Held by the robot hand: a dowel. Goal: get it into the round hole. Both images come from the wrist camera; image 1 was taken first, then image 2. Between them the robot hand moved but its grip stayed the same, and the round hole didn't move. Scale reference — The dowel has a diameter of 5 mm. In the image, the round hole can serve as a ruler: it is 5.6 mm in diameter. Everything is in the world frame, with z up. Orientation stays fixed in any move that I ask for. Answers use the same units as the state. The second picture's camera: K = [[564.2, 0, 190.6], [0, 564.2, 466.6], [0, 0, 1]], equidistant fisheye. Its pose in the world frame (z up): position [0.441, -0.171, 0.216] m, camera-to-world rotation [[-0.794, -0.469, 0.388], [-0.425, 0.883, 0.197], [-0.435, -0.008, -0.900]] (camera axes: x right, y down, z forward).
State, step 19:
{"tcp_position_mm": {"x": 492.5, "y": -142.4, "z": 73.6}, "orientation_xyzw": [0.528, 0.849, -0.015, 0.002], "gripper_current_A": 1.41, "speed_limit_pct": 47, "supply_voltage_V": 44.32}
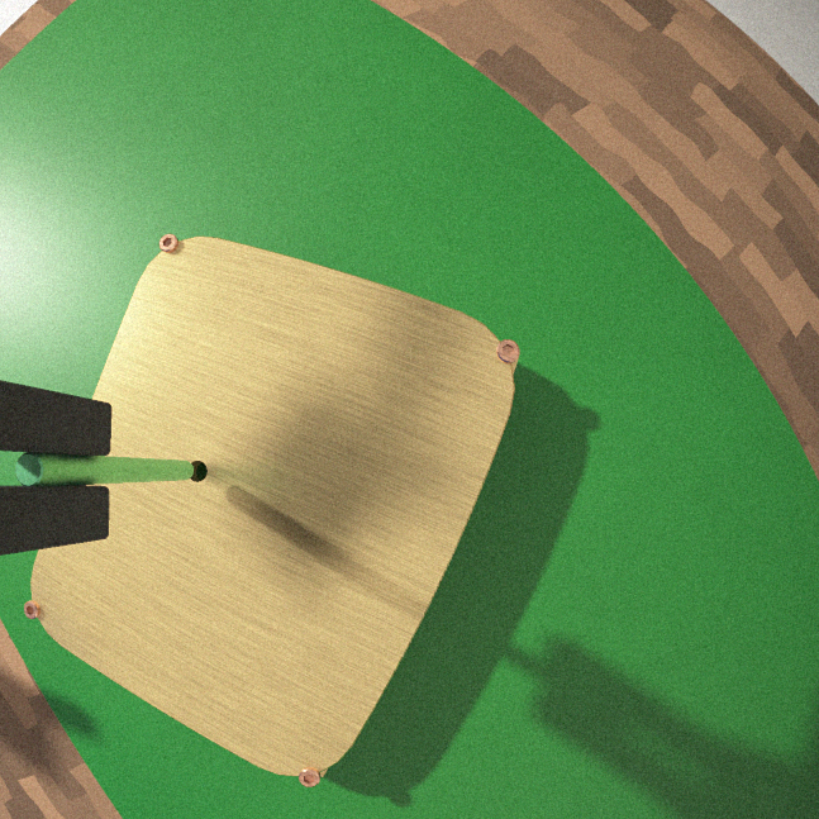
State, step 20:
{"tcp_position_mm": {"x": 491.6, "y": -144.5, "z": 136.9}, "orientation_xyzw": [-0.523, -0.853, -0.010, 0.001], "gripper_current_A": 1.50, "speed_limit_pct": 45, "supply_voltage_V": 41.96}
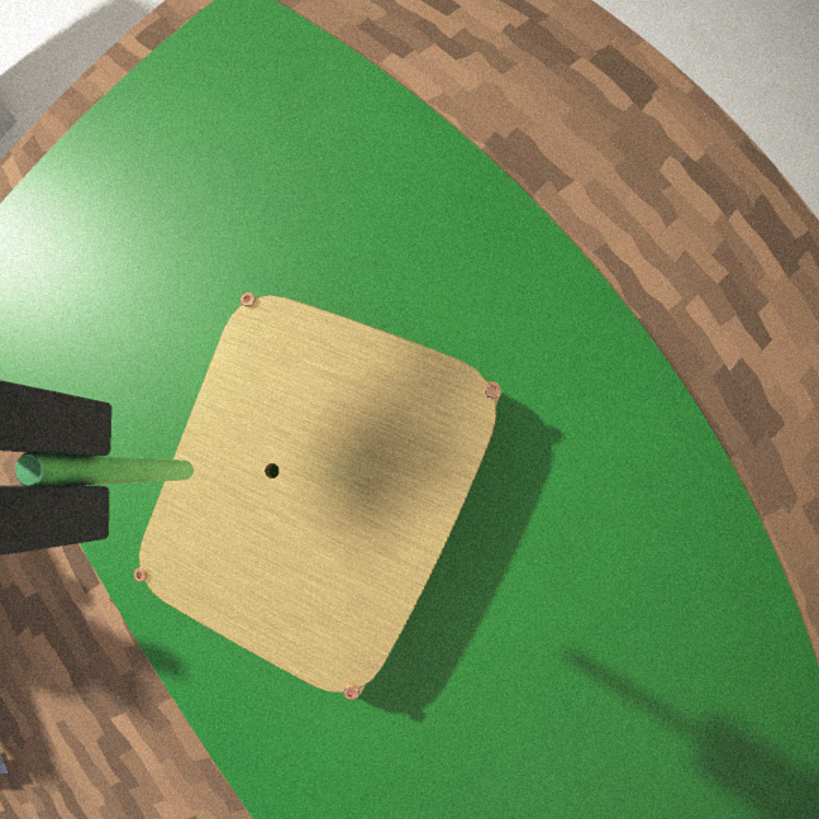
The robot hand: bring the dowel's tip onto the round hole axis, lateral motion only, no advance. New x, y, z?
{"x": 491.6, "y": -144.5, "z": 136.9}

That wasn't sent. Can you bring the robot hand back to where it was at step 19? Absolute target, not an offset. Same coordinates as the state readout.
{"x": 492.5, "y": -142.4, "z": 73.6}
